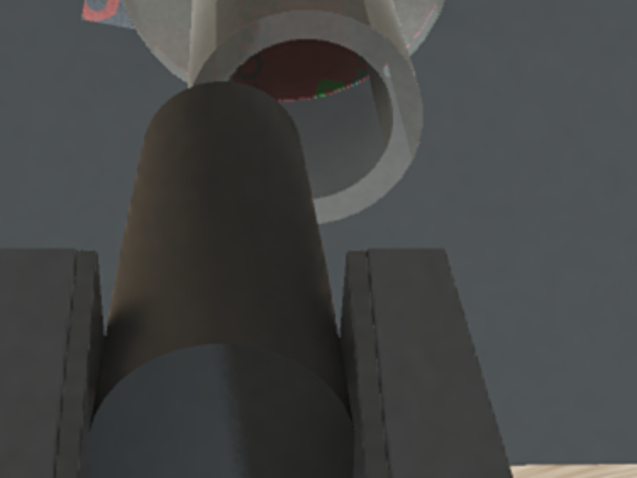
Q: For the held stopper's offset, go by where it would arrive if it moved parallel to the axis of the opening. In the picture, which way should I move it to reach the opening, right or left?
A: right
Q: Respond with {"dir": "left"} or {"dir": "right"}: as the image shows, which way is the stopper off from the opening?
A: {"dir": "left"}
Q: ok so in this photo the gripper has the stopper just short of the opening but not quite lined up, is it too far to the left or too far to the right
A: too far to the left
